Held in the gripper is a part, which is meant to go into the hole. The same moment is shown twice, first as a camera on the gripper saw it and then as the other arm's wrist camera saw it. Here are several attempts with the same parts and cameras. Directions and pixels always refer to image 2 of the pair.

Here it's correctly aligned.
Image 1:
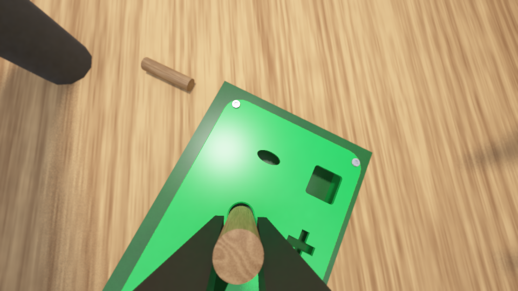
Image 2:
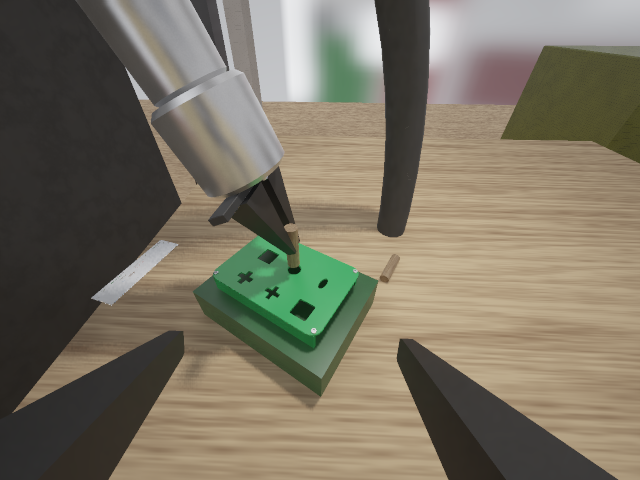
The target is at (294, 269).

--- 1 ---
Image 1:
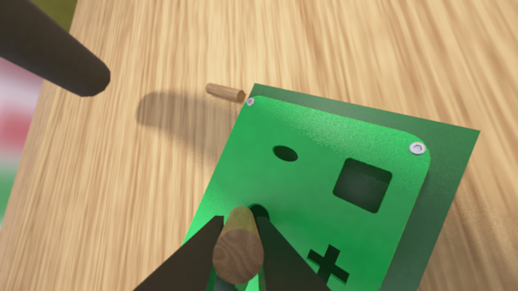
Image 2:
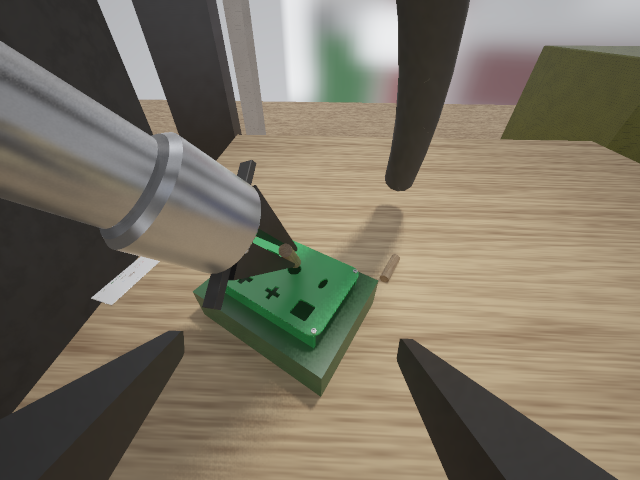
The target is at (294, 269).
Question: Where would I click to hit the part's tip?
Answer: (295, 262)
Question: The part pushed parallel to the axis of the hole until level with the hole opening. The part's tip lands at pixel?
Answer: (295, 264)
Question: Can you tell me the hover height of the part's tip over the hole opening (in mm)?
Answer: 3.7 mm

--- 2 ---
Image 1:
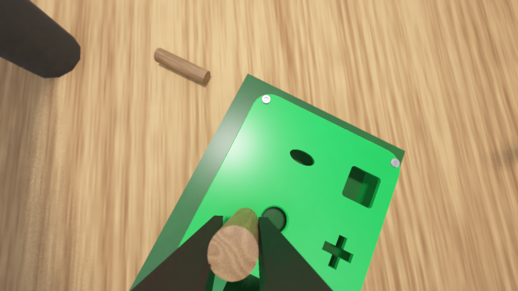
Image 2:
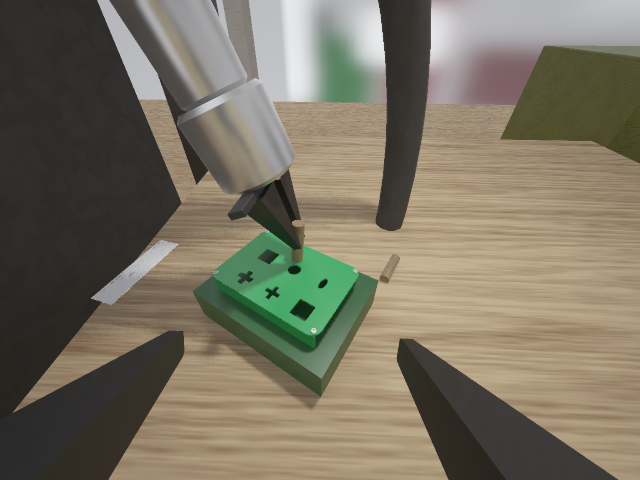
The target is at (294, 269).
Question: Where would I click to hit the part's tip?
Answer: (297, 258)
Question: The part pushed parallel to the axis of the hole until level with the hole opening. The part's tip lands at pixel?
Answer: (297, 259)
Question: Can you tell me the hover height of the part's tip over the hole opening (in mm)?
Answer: 0.8 mm

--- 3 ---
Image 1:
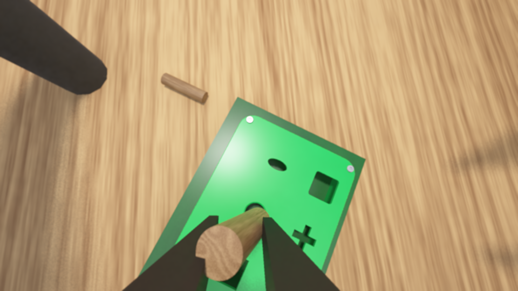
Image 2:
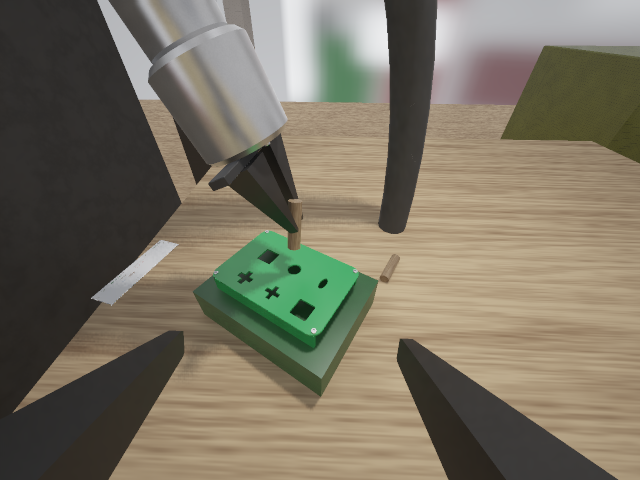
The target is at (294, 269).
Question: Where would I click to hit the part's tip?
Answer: (294, 247)
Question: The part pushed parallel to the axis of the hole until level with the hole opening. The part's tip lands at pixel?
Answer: (295, 268)
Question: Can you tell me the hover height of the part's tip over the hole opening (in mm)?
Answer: 31.2 mm

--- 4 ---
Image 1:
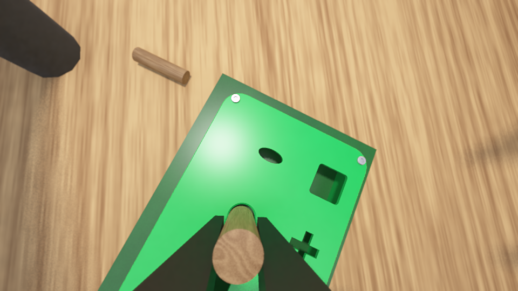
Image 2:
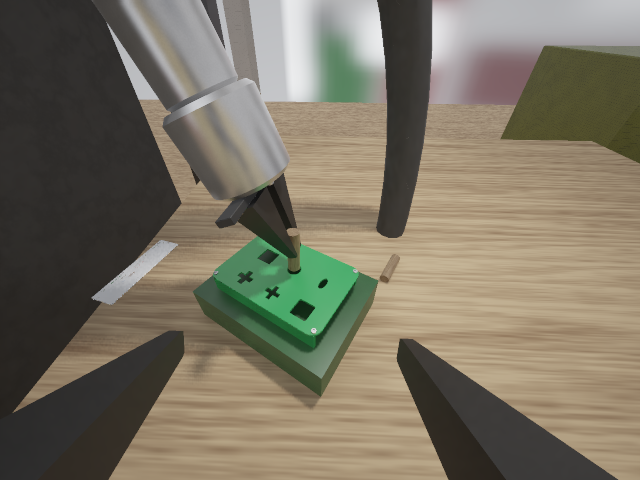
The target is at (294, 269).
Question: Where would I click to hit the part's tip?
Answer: (294, 266)
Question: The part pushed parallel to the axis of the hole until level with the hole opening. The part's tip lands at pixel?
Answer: (294, 268)
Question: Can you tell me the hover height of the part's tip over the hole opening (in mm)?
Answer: 3.1 mm

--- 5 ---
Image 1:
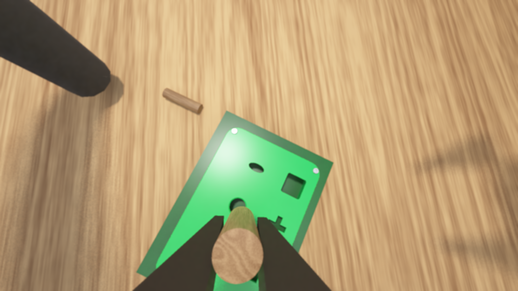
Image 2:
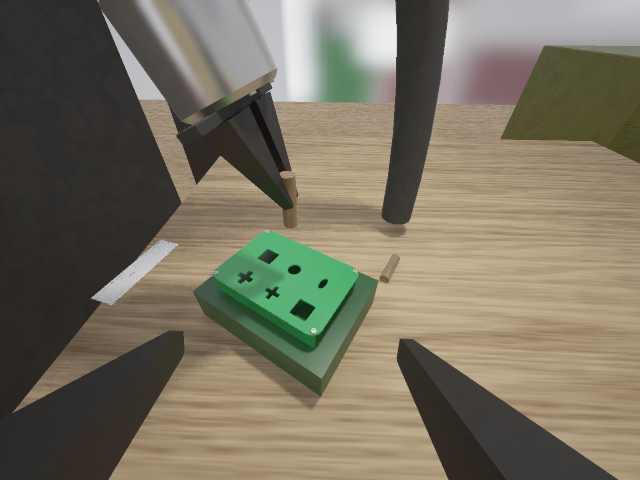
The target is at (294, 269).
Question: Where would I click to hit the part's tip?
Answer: (290, 223)
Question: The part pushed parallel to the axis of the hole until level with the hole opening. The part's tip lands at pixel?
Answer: (295, 272)
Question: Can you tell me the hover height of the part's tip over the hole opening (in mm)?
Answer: 63.4 mm
